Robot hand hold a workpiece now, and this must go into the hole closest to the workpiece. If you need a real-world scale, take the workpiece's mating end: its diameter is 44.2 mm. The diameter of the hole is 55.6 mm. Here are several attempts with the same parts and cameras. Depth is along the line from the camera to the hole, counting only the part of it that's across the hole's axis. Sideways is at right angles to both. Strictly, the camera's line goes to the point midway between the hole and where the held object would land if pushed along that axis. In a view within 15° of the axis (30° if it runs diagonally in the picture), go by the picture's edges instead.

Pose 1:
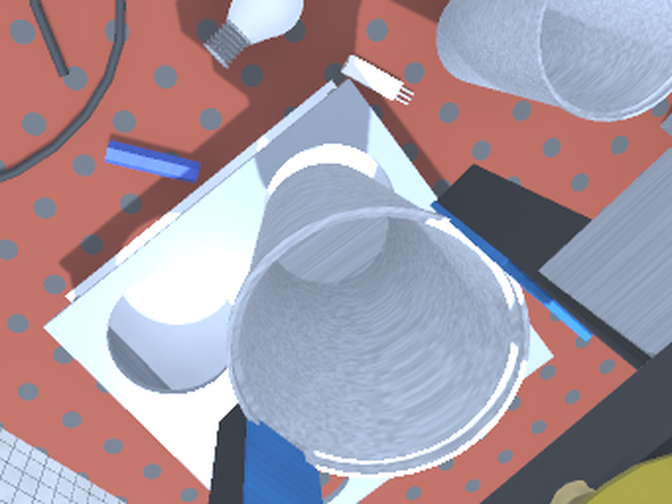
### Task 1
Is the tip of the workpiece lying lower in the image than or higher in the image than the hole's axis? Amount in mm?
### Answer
3.5 mm higher

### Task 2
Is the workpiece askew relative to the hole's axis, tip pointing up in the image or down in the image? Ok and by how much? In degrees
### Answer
2.3° up
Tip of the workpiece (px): (326, 225)

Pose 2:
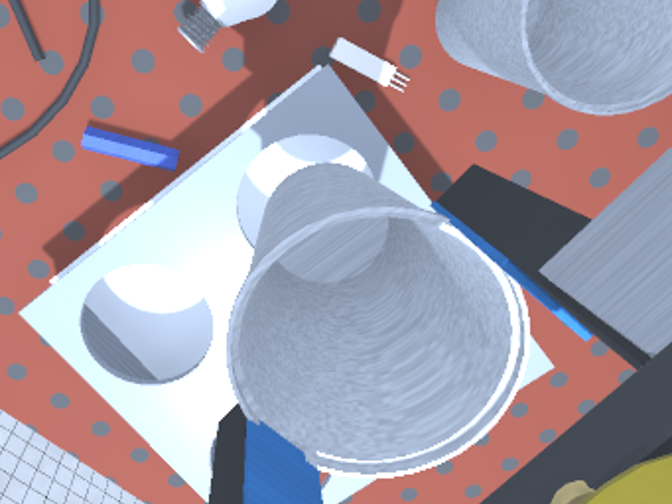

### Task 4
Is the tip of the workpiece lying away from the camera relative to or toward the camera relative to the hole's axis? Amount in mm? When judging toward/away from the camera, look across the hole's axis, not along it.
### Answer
2.1 mm away

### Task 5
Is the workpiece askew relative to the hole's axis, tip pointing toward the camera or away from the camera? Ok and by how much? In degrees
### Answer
0.0°
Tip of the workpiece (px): (326, 225)

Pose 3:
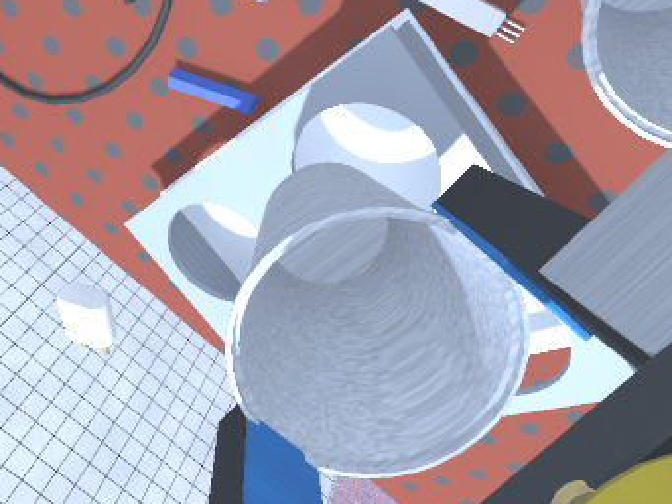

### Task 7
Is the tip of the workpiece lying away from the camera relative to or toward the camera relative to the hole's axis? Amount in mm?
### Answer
11.1 mm away

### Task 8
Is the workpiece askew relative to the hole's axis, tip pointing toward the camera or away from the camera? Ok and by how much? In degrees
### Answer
24.5° away
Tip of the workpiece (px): (326, 225)

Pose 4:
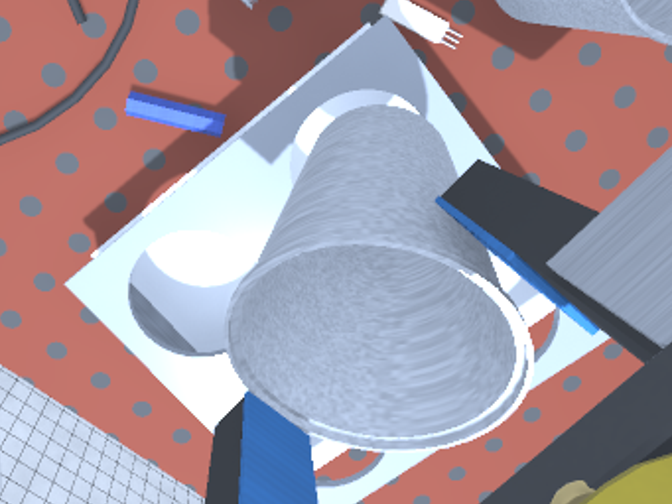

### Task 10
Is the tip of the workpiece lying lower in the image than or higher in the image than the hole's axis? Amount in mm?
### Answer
3.7 mm higher

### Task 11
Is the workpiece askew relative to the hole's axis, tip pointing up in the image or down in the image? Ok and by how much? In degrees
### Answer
17.4° up
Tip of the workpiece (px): (377, 168)

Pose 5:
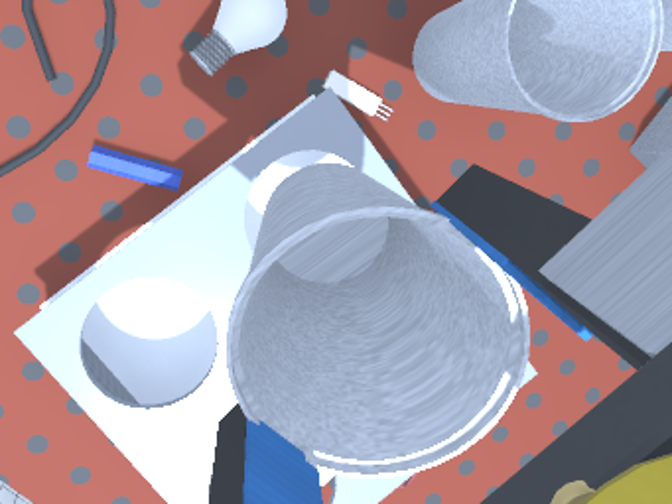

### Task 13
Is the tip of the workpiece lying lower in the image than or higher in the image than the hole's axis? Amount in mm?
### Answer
2.3 mm higher

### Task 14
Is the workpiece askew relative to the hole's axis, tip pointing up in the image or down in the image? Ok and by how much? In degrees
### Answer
8.6° up
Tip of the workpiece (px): (326, 225)

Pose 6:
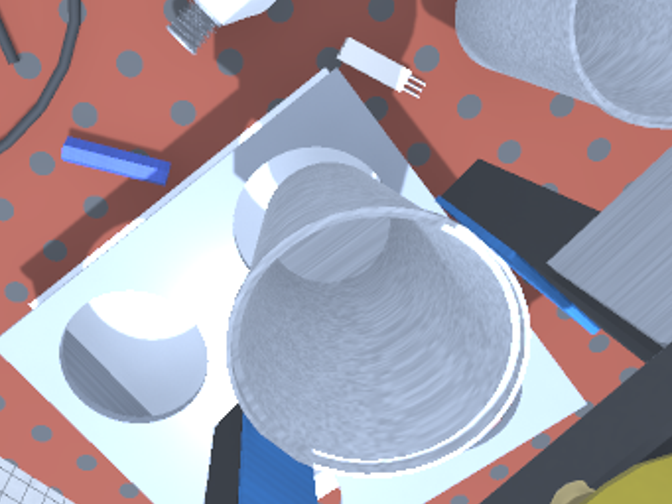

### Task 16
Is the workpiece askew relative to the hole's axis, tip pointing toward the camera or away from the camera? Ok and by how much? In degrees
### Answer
0.0°
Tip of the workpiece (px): (327, 224)

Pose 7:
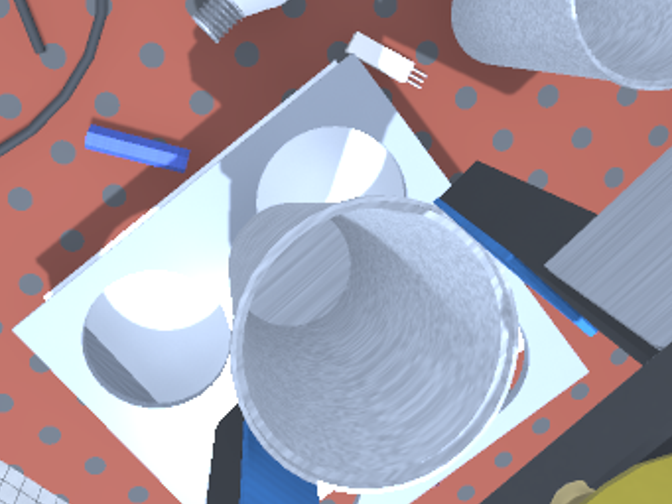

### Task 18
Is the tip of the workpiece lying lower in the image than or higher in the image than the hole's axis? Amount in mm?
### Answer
19.9 mm lower

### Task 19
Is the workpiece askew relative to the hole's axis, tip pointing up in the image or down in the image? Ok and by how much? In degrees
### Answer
6.8° down
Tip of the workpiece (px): (291, 265)

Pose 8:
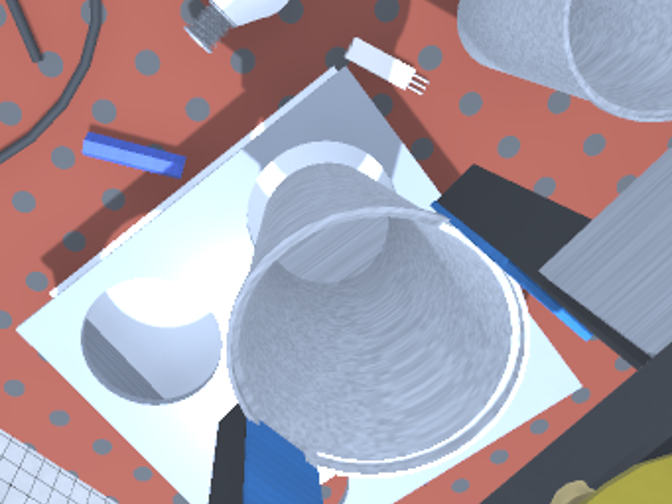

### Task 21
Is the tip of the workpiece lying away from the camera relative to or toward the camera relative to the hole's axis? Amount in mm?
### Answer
0.0 mm

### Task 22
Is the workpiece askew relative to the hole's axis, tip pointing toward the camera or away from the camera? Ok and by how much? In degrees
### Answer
0.0°
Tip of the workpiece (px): (326, 225)
